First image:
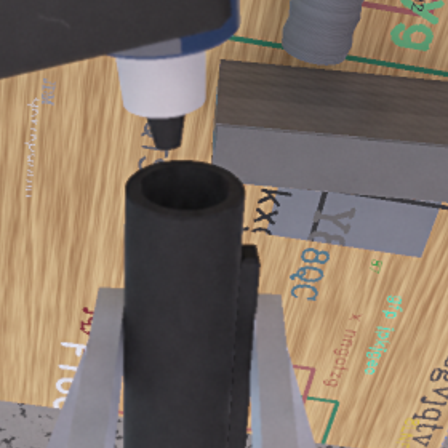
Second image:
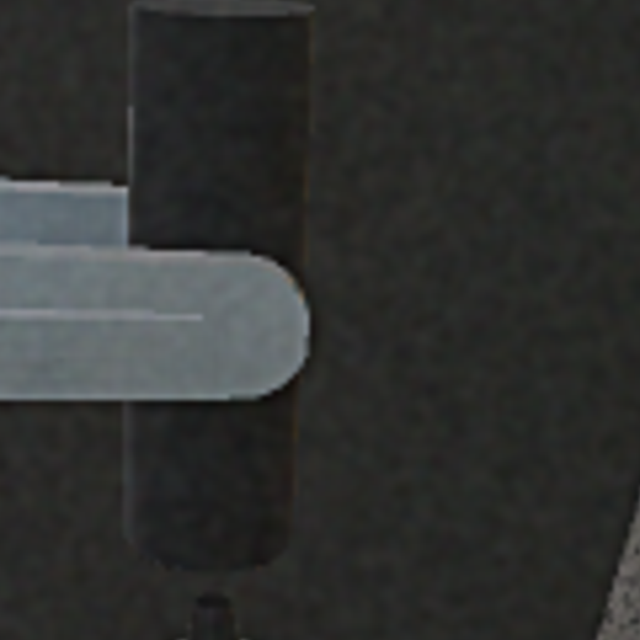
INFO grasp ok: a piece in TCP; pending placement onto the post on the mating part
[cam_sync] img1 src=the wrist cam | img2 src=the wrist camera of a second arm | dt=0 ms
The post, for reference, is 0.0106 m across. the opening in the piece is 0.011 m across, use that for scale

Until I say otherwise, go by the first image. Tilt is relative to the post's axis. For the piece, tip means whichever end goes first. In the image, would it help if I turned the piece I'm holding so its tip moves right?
No
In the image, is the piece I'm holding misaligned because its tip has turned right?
Yes
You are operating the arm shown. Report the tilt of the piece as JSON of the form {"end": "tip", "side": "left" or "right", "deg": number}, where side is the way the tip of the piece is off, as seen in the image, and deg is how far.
{"end": "tip", "side": "right", "deg": 6}
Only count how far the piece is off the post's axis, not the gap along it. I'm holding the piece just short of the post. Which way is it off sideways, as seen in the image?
Right.
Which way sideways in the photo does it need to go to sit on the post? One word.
left
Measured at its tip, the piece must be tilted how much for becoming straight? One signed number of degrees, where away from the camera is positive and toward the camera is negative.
+2°
